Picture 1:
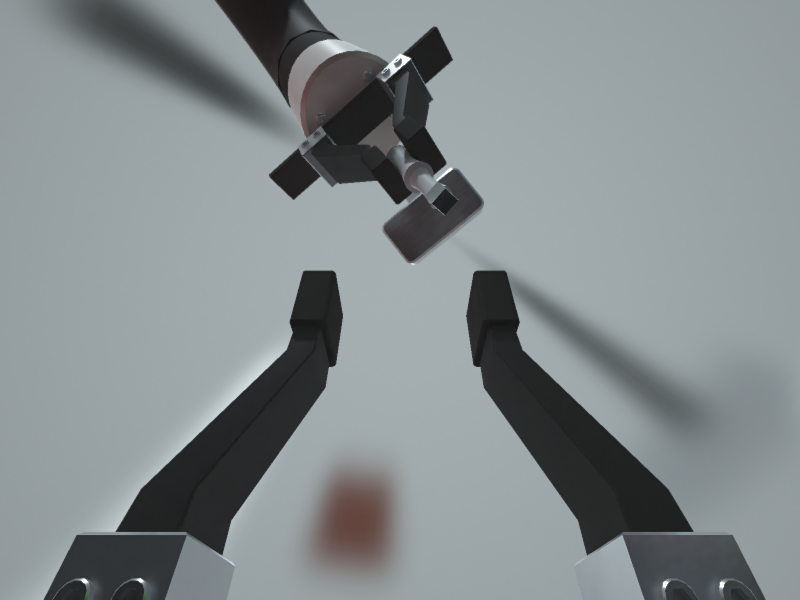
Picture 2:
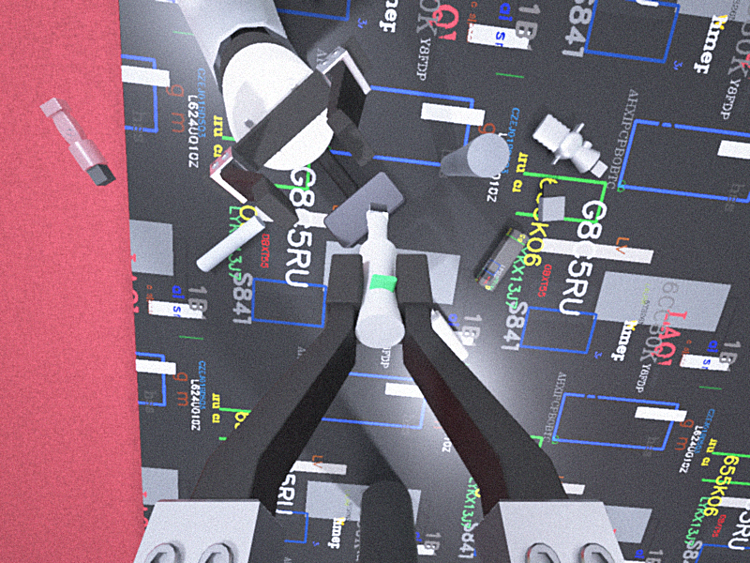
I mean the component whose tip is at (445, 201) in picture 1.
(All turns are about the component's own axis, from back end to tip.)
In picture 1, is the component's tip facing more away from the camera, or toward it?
Toward
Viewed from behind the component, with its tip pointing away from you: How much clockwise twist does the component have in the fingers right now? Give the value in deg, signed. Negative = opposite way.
11
